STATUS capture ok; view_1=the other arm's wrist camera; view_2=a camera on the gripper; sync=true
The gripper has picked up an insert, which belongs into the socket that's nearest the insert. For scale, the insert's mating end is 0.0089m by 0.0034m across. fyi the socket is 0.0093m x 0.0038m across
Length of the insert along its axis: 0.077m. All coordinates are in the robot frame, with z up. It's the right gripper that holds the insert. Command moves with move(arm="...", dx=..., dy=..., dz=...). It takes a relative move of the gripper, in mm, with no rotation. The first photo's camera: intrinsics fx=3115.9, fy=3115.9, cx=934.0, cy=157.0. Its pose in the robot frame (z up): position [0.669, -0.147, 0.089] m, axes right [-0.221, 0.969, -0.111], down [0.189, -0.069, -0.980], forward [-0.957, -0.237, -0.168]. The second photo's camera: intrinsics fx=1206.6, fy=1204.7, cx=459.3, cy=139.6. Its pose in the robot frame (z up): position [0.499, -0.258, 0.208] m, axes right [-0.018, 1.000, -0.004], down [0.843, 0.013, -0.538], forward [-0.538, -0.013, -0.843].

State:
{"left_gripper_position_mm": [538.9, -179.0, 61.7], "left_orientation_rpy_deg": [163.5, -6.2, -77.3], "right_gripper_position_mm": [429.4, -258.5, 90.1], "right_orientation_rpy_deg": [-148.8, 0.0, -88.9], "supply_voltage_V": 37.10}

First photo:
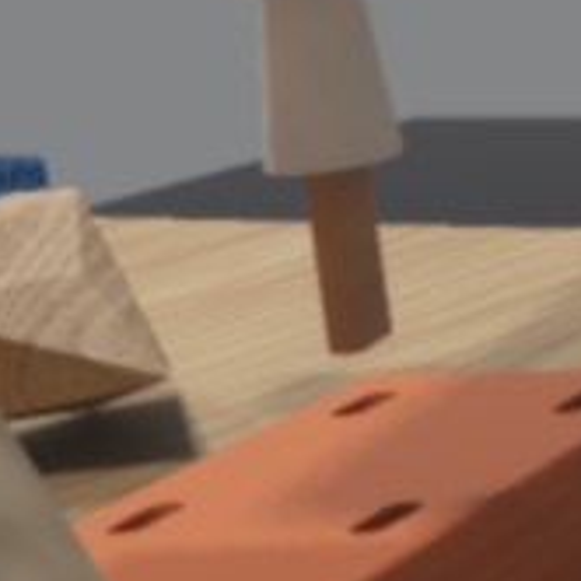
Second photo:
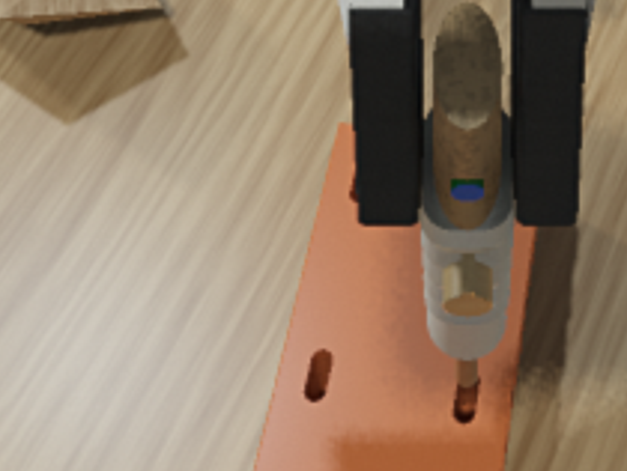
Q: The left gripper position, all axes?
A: [538.9, -179.0, 61.7]
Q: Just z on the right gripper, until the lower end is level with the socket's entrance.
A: move(arm="right", dx=0.0, dy=0.0, dz=-15.5)
